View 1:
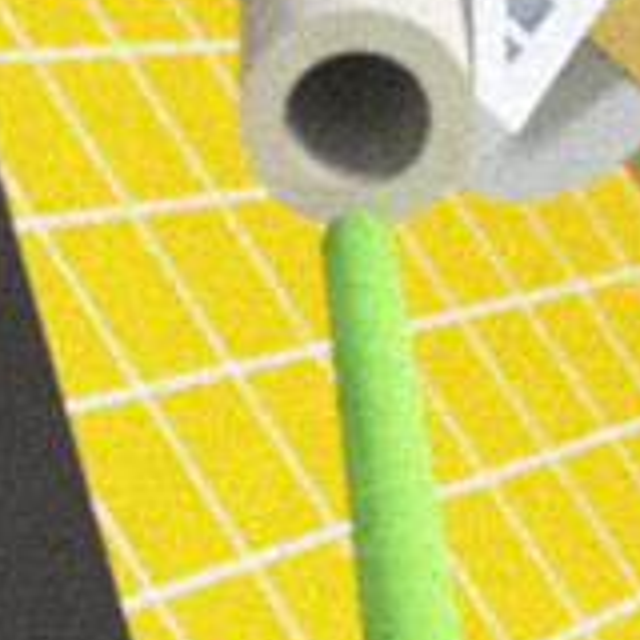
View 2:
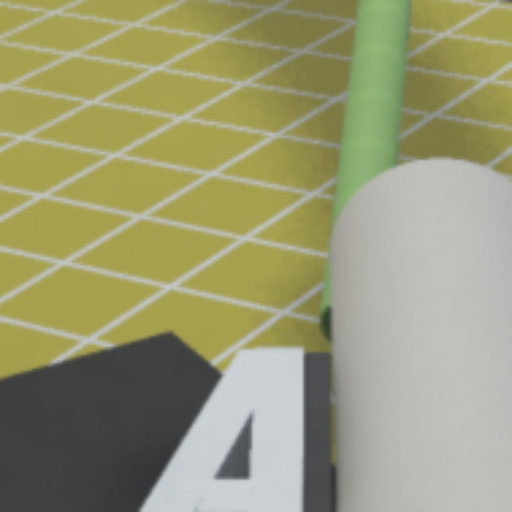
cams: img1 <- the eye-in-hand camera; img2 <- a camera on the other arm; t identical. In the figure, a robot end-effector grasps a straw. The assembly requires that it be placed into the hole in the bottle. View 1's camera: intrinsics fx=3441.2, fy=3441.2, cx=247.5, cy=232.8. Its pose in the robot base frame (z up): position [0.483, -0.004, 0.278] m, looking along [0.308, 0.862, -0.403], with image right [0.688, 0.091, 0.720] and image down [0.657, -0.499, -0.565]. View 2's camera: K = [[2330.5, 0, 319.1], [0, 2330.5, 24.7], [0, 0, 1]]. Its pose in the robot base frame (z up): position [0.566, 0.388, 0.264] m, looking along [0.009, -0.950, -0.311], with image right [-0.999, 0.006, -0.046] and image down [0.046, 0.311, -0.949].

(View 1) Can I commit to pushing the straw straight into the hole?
No. Tilt the straw's tail end 8 degrees further from the camera, pivoting on its tip. Move the straw 9.8 mm nearer to the camera. Then slide it straight in.
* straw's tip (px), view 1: (356,246)
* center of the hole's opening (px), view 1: (357,120)
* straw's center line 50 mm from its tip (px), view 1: (390,495)
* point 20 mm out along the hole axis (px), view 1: (367,236)
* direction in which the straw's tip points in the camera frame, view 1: [-0.01, -0.29, 0.96]
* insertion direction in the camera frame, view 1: [-0.01, -0.42, 0.91]
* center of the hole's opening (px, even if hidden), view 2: (437,252)
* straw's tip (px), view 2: (351,324)
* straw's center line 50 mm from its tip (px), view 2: (384,9)
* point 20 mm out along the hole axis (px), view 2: (424,134)
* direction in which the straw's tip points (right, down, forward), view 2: [-0.08, 0.52, -0.85]
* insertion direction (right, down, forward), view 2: [0.01, 0.43, -0.90]
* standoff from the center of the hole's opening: 0.5 mm
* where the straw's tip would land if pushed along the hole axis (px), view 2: (351,328)
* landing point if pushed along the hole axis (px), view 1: (355,243)
